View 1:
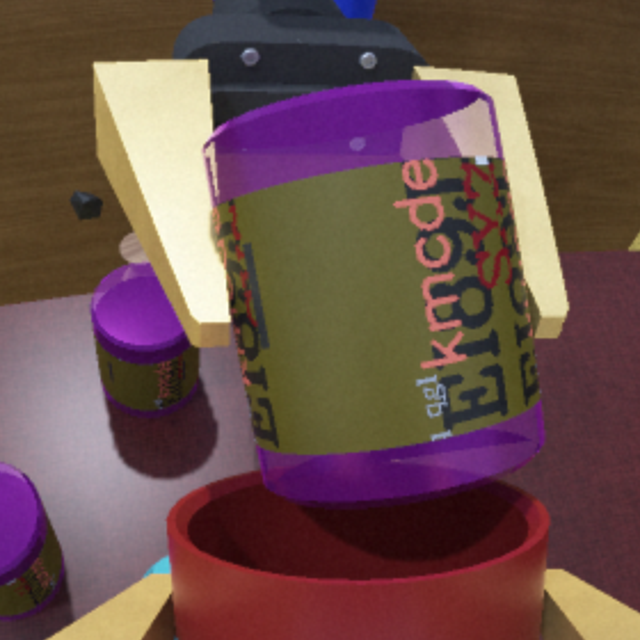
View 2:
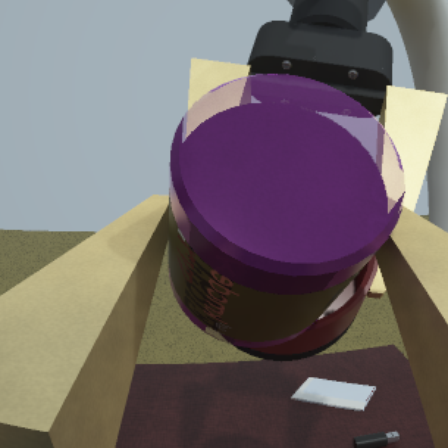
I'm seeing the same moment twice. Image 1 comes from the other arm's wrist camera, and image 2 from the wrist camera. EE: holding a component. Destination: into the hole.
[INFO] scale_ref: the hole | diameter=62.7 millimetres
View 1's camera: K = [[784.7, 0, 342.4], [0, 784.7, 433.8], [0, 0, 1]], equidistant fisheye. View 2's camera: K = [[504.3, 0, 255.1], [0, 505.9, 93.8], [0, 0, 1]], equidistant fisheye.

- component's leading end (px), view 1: x=405, y=463
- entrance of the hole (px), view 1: x=357, y=508
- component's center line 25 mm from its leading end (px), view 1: x=385, y=340
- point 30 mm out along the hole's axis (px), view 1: x=357, y=344
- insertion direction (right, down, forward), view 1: [0.01, 0.98, 0.22]
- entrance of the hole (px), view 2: x=286, y=242
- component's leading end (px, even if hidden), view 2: x=251, y=269
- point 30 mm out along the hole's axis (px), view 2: x=290, y=199
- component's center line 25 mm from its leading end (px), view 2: x=262, y=239
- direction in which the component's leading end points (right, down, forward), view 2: [-0.15, 0.66, 0.74]
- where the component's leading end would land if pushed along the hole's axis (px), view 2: x=251, y=274
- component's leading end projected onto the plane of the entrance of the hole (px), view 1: x=404, y=484

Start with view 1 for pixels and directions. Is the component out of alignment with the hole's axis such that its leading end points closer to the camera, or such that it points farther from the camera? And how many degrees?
0 degrees

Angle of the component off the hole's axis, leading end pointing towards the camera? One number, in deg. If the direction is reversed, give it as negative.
0

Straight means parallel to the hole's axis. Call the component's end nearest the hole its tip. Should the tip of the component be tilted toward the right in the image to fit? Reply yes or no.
no

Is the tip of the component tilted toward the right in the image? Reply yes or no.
yes

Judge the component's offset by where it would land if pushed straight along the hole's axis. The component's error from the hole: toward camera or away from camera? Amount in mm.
Away from camera, 15.8 mm.

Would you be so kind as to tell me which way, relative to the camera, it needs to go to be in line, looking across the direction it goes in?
Toward the camera
